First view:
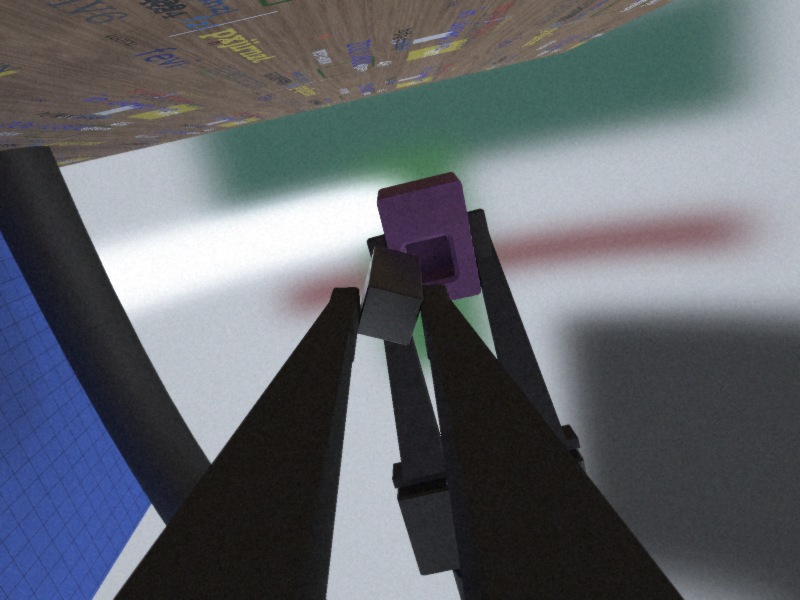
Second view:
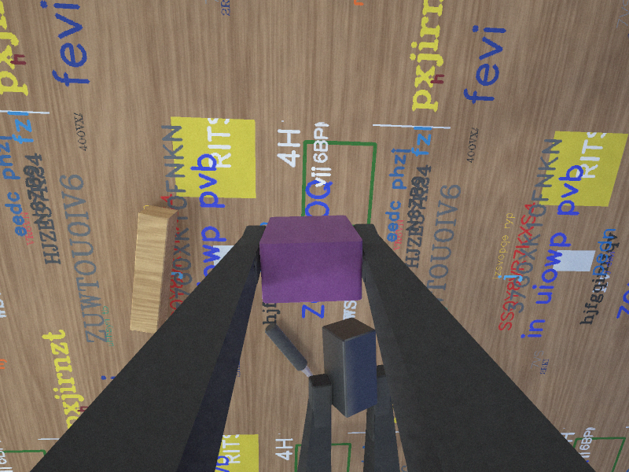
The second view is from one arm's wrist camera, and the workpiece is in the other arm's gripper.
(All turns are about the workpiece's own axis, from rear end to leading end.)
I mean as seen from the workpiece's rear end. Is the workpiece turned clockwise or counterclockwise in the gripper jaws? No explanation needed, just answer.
clockwise
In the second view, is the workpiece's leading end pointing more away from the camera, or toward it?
toward
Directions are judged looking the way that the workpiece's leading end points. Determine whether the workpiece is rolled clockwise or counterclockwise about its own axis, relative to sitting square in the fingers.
clockwise
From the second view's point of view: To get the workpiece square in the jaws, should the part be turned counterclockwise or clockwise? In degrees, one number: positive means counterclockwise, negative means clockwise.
-16
